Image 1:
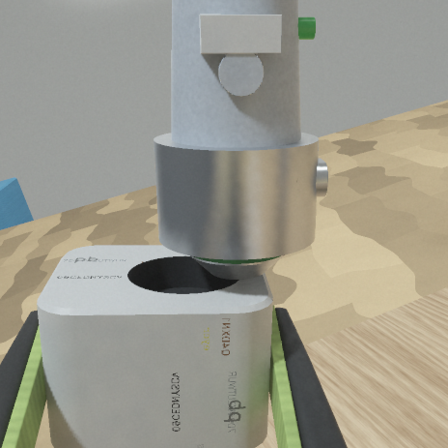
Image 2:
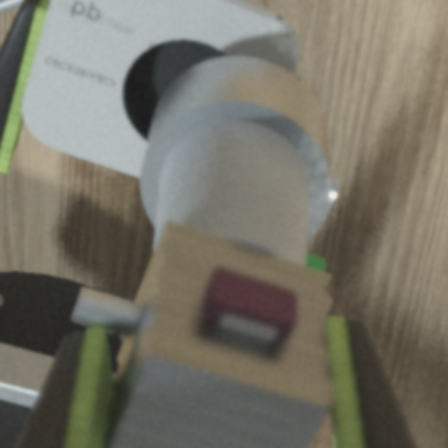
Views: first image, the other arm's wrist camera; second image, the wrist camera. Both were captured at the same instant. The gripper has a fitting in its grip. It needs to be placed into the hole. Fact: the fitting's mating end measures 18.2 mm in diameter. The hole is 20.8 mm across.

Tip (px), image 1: [237, 270]
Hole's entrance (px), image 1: [184, 273]
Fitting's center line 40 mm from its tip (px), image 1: [235, 36]
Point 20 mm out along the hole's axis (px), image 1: [183, 164]
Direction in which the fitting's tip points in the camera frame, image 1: [0.00, 0.93, 0.36]
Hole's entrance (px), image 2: [186, 99]
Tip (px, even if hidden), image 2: [241, 122]
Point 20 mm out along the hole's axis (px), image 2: [179, 154]
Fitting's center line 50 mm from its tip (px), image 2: [228, 284]
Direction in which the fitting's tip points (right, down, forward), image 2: [-0.07, -0.56, 0.82]
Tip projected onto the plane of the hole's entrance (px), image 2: [241, 120]
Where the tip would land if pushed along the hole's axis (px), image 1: [237, 273]
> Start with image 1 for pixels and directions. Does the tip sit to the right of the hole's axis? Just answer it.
Yes
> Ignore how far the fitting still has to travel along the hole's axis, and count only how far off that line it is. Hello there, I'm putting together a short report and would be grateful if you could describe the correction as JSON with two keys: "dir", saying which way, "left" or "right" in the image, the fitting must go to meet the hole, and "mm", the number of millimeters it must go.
{"dir": "left", "mm": 9.7}
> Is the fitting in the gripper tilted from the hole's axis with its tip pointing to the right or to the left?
Right
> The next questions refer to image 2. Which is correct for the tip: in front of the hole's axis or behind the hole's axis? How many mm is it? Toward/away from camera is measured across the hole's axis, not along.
Behind, 2.7 mm
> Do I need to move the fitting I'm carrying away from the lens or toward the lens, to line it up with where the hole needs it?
I need to move it toward the lens.
